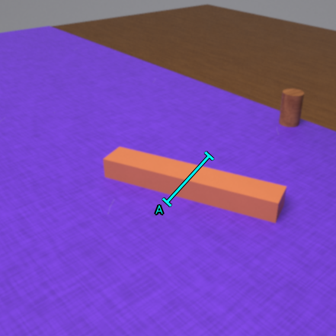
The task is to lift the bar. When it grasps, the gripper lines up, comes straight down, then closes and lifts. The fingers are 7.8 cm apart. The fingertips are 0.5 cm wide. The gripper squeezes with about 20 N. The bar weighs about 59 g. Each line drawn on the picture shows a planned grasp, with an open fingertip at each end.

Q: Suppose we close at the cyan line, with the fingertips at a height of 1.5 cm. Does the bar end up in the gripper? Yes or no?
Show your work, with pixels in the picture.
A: Open fingertips: (166, 202) and (209, 155)
Way in: clear.
The fingers overlap it by 0.3 cm from their tips.
Width at the pads: 2.4 cm
Once gripped, the pads press on it head-on.
Weight: about 59 g
Center of mass: (190, 181), 0.1 cm horizontally from the middle of where it's gripped
The pads can hold that.
Answer: Yes
